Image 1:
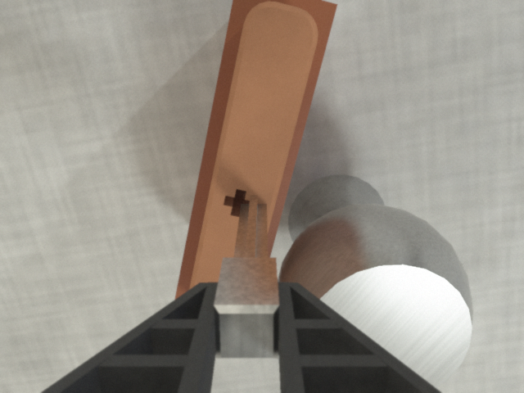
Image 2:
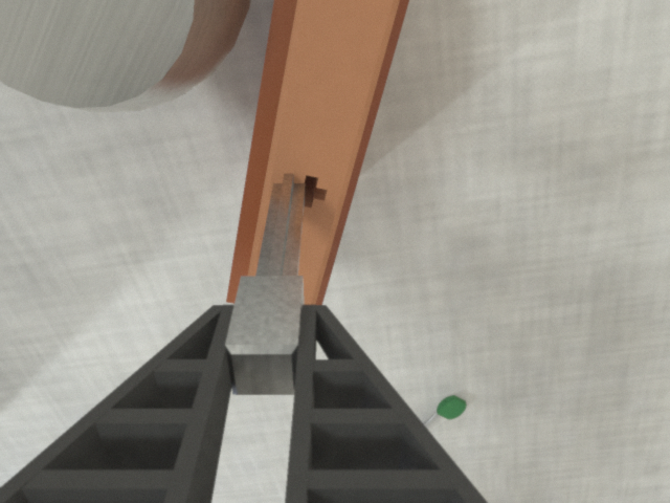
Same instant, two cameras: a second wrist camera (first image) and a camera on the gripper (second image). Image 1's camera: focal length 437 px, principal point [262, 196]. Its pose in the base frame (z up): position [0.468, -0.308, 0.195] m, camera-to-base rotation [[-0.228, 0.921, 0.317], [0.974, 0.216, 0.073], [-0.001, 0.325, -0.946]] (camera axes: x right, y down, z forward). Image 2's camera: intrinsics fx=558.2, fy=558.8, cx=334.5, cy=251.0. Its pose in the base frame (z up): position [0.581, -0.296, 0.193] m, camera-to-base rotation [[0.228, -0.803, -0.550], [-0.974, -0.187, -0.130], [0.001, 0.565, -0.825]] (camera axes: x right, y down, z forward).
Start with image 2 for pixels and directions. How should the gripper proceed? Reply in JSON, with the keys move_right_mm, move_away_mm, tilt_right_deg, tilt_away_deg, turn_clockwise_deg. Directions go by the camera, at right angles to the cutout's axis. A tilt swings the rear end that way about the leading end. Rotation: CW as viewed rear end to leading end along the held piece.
{"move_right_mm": 4.9, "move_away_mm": 0.6, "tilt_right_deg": 0, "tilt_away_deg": 0, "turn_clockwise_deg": 13}
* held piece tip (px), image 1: [253, 207]
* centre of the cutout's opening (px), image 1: [238, 203]
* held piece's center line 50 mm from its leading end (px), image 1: [248, 296]
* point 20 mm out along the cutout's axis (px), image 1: [234, 229]
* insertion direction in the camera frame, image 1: [0.00, -0.32, 0.95]
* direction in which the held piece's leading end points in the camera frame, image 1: [0.00, -0.33, 0.94]
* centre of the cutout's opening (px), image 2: [308, 191]
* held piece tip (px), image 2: [289, 187]
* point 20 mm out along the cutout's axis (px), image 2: [305, 235]
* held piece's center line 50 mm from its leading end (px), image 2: [270, 321]
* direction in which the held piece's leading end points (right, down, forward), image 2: [0.00, -0.56, 0.83]
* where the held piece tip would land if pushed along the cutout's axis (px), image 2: [289, 187]
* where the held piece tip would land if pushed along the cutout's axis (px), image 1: [254, 207]

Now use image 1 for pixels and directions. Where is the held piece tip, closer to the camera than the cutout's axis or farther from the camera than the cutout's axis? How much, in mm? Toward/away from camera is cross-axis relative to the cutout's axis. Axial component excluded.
farther, 0.8 mm
